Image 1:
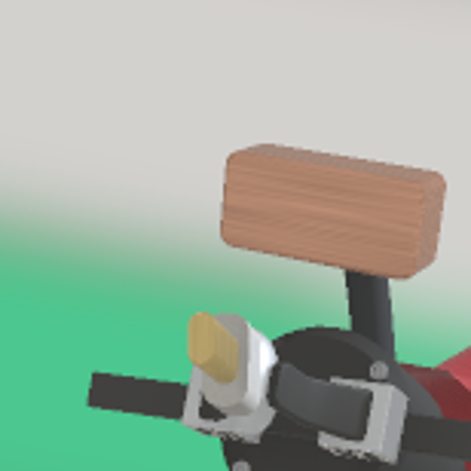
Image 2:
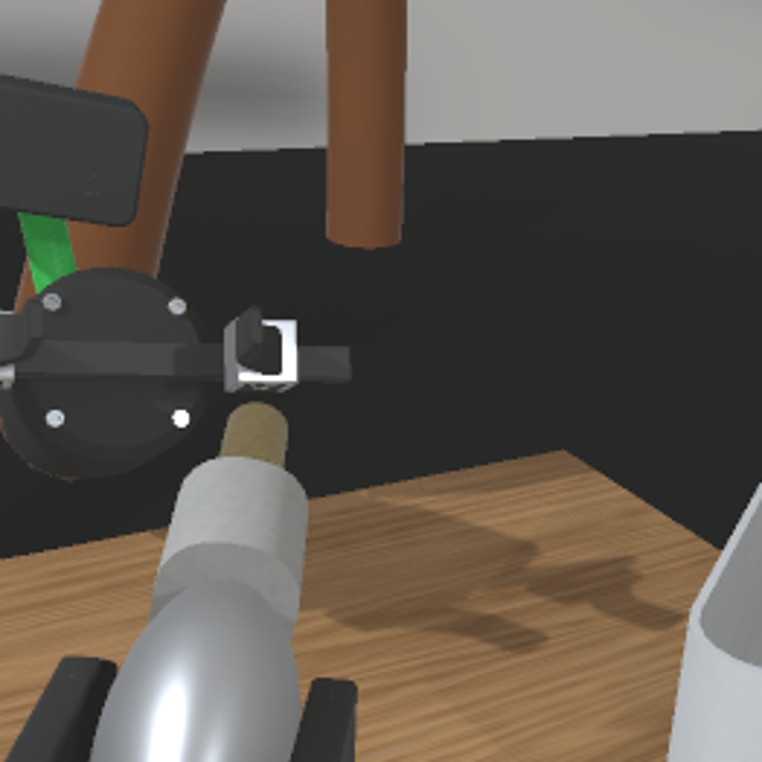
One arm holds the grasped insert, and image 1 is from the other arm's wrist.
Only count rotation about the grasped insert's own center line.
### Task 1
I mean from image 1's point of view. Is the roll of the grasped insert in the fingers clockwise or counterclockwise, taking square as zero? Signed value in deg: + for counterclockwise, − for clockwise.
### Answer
10

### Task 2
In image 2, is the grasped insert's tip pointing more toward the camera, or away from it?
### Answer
Away

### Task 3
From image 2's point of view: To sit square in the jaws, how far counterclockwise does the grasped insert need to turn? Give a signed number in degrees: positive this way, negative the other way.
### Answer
10

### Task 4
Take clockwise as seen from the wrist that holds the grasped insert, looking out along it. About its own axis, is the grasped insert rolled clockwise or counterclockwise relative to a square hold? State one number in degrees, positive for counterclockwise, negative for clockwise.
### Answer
-10

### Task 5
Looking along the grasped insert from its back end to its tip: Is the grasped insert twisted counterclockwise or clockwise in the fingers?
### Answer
Clockwise
